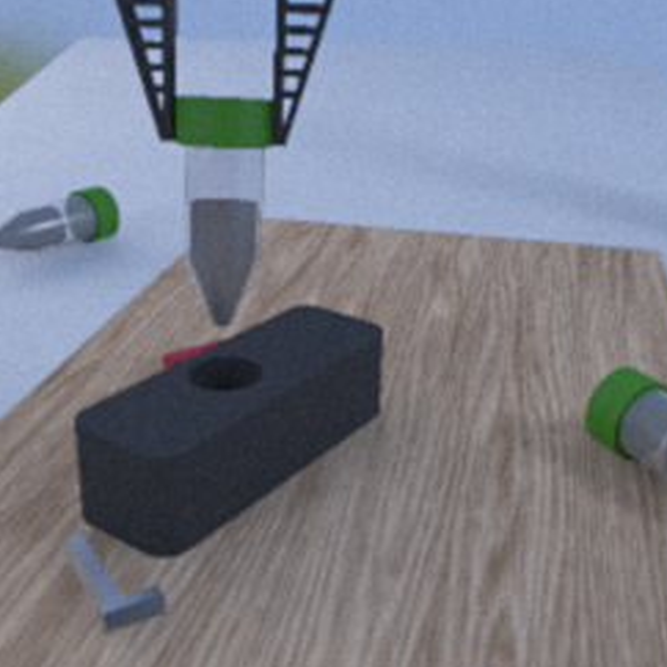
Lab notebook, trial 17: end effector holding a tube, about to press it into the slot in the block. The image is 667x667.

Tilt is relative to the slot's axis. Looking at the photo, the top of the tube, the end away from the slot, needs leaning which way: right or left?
left
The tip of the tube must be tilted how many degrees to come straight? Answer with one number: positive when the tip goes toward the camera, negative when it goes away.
-8.7°
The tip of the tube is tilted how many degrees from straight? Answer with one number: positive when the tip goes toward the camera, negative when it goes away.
+8.7°
